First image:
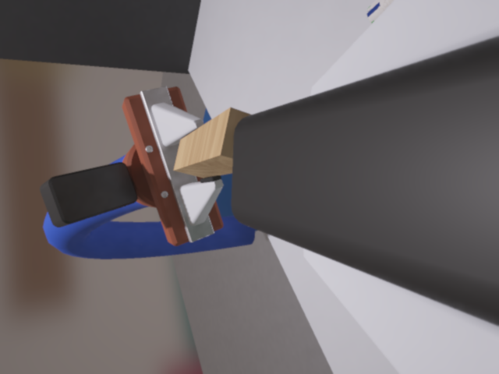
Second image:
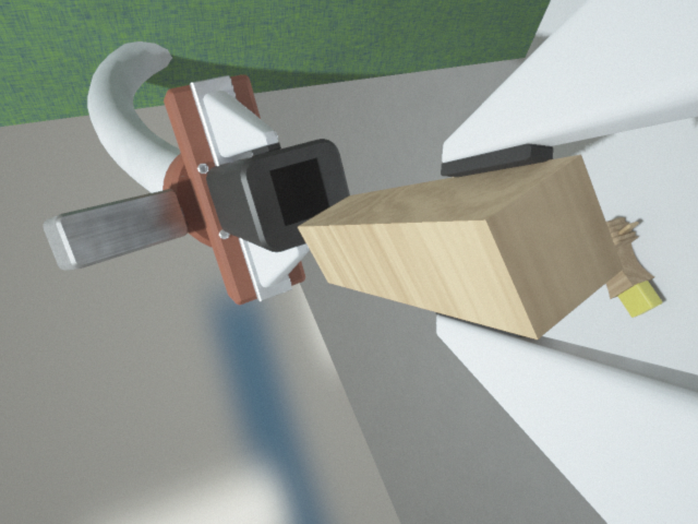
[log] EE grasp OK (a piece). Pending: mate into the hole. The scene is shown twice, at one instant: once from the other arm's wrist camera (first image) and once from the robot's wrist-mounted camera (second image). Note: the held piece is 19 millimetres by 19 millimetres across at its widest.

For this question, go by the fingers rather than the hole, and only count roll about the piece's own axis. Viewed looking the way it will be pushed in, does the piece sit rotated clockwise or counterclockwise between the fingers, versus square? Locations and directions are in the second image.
counterclockwise
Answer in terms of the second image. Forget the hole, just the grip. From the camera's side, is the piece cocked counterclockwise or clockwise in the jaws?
counterclockwise
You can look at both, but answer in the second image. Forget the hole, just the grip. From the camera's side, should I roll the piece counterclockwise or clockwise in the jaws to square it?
clockwise
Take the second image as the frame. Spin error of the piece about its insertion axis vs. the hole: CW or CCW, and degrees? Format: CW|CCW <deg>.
CCW 12
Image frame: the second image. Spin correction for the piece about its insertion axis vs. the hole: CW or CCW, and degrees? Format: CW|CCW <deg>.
CW 12
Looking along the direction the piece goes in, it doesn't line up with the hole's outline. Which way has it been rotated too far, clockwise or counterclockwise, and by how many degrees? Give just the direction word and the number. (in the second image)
counterclockwise 12
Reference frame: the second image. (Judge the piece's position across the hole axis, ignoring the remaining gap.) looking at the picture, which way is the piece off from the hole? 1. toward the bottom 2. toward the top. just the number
1
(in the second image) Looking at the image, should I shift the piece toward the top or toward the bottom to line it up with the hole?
Shift it toward the top of the image.
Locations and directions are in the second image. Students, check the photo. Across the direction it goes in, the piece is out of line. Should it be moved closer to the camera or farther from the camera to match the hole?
Closer
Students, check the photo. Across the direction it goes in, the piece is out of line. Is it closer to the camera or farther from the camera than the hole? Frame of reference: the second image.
Farther
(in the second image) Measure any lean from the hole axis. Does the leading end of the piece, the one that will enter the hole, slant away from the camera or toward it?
away
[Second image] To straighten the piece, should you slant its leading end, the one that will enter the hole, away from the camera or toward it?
toward
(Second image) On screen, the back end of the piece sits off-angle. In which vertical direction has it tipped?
Up
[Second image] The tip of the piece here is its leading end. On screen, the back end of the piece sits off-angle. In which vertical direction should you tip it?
Down
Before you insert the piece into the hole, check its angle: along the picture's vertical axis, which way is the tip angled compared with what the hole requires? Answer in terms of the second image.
Down
